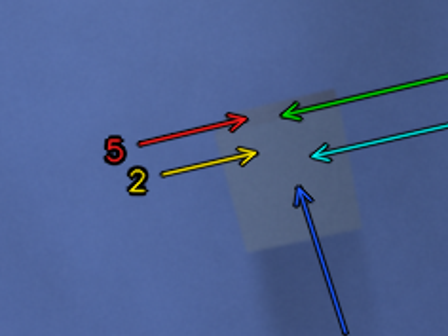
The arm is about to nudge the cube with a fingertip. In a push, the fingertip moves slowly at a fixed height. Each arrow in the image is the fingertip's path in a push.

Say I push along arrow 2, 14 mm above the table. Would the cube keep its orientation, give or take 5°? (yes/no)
no
